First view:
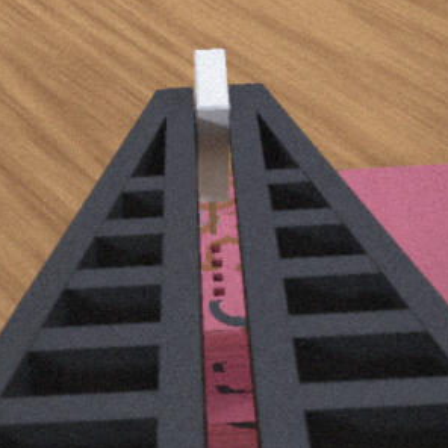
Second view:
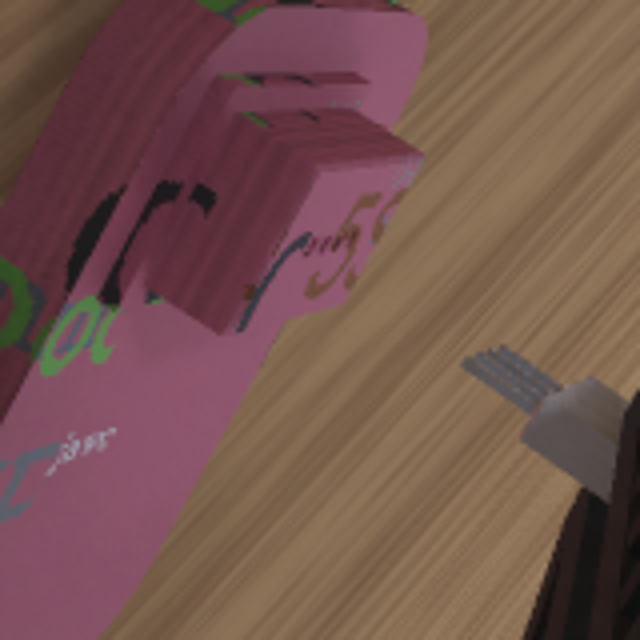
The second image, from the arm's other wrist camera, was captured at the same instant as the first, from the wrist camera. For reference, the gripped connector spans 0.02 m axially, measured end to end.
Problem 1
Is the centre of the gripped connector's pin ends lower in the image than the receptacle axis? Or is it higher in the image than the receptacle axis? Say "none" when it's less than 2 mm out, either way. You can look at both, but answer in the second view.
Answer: none

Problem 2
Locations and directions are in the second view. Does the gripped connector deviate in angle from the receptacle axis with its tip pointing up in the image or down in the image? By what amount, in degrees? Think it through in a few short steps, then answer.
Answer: Tip at (481, 354)
10 mm back along its center line: (602, 438)
If it were straight, that would be at (605, 434)
The difference has a component of 5.2 px down in the image
At about 15.02 px/mm, that's 5.2 / 15.02 = 0.3 mm
Its back end leans asin(0.3 / 10) = 2° that way, so its tip points up in the image
Final answer: 2° up

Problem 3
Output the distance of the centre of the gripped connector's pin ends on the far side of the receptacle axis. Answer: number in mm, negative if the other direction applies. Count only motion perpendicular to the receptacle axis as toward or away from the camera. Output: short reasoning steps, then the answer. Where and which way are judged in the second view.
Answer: The second view: tip at (481, 354), receptacle at (332, 243)
The first view: tip at (211, 209), receptacle at (217, 269)
Let g be the gap along the axis, d the offset away from the second view's camera, and s the offset downward in the second view
s ≈ 0.8 mm
In the second view it looks 12.4 mm out along the axis: 0.96 g + 0.28 d = 12.4
In the first view it looks 7.0 mm out along the axis: 0.71 g + 0.68 d - 0.17 s = 7.0
Solving: g = 14.2 mm, d = -4.3 mm
Final answer: -4.3
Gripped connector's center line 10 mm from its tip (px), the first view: (211, 145)
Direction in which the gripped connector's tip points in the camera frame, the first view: [0.03, 0.87, 0.50]
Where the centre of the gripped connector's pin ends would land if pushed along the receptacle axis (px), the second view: (311, 243)
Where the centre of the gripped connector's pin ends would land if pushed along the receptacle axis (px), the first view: (216, 294)
